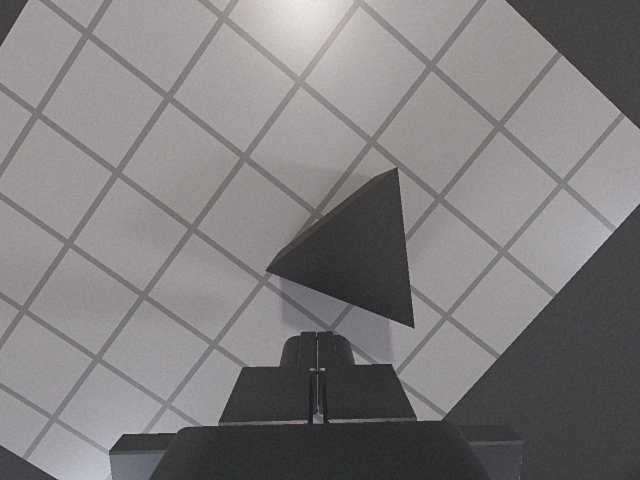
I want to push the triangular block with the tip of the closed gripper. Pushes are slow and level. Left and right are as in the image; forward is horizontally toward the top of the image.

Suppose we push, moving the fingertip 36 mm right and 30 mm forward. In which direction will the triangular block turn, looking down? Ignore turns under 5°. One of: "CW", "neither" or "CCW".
CCW

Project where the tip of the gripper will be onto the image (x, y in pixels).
(399, 285)

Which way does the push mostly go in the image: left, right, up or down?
right
